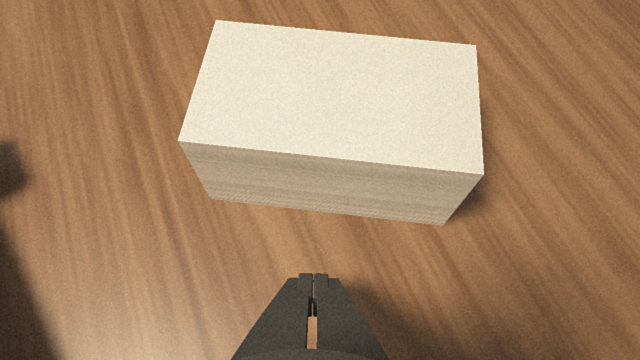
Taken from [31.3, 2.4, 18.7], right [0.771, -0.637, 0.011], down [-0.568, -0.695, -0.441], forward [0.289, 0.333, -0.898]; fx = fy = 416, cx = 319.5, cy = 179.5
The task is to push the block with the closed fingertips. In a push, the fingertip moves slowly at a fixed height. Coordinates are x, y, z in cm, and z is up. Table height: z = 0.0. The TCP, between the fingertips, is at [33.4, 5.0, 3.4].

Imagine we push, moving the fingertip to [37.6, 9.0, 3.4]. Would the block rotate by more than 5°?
No.

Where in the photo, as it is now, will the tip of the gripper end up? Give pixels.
[330, 147]

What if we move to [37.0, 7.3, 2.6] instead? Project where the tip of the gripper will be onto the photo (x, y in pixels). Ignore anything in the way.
[345, 191]
